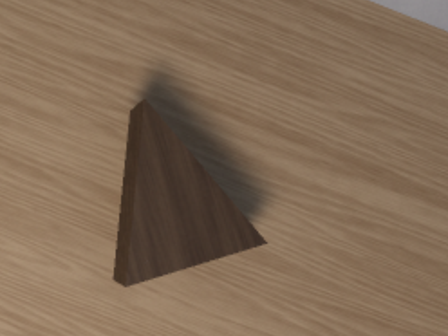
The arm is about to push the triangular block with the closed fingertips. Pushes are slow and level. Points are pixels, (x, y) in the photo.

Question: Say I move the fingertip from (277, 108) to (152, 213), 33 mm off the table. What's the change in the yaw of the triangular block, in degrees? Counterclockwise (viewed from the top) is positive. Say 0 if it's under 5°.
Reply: 42
